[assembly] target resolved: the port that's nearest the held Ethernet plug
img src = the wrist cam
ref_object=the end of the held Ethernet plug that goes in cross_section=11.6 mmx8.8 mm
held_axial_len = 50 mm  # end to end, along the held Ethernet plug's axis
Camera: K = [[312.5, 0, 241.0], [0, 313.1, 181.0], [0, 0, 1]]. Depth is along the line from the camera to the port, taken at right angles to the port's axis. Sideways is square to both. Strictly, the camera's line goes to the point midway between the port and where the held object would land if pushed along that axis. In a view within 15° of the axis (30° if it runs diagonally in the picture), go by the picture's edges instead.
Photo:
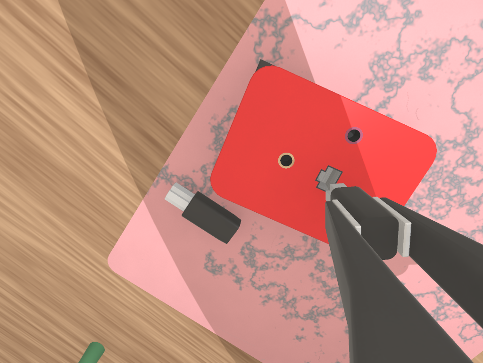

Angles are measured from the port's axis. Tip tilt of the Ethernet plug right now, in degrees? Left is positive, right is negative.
+6°

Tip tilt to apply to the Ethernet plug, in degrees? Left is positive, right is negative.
-6°

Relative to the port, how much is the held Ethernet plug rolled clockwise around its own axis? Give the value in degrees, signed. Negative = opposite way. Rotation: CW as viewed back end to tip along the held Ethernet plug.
-28

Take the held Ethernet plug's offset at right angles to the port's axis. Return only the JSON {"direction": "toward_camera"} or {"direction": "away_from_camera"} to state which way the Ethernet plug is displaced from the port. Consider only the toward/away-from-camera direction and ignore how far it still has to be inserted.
{"direction": "away_from_camera"}

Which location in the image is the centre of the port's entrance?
(329, 179)

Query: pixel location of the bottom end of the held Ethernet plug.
(336, 194)

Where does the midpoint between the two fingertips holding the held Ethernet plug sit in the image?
(354, 212)

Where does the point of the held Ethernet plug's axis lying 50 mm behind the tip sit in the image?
(377, 238)

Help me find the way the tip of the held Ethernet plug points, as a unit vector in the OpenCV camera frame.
[0.00, -0.27, 0.96]

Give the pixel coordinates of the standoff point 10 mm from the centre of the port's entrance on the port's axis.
(332, 186)

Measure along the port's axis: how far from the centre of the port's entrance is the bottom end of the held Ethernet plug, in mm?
6.1 mm

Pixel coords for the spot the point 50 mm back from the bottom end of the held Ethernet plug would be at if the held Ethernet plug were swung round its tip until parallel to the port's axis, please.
(363, 244)

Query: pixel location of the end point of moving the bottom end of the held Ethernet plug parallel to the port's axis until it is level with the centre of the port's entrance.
(334, 190)
